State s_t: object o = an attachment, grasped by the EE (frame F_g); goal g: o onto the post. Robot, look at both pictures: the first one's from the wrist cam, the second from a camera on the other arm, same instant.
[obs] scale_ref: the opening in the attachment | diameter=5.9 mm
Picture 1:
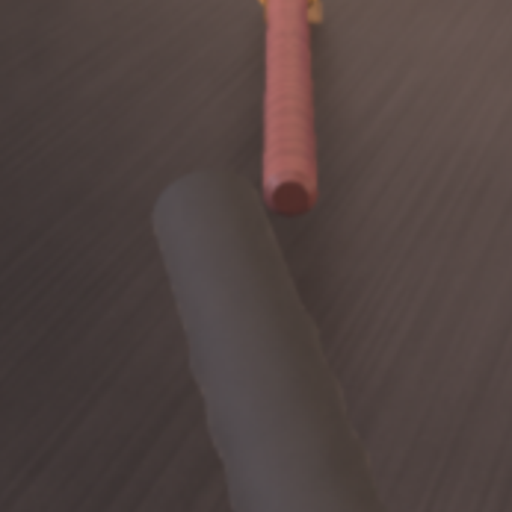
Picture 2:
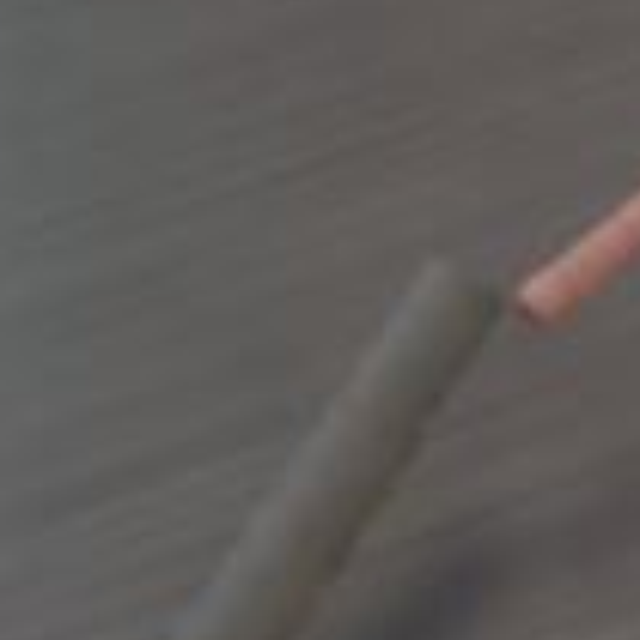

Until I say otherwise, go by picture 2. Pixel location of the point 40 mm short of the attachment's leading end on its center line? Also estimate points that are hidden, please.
(281, 569)

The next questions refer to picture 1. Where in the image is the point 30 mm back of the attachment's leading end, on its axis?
(282, 429)

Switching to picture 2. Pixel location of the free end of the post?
(527, 314)

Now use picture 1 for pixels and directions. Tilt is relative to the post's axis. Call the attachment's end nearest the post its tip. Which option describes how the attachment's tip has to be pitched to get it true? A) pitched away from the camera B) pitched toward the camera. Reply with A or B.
A

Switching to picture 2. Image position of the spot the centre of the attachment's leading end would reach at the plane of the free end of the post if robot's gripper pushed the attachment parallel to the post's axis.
(479, 275)

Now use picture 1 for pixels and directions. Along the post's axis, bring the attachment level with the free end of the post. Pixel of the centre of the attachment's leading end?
(206, 202)

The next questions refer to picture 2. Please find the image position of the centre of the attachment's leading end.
(468, 284)

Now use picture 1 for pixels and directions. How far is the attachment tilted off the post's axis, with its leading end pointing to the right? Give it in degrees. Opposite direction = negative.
-15

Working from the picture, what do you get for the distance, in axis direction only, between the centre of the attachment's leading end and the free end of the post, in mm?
1.7 mm

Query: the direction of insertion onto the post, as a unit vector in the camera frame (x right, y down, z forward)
[-0.12, -0.46, 0.88]

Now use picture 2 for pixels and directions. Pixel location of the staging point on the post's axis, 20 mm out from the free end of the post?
(398, 416)

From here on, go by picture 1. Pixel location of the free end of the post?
(290, 197)

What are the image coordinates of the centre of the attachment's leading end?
(206, 210)

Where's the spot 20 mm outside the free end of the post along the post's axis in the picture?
(292, 298)

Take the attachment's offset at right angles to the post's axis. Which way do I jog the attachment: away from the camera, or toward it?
toward

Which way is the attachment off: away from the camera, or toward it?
away
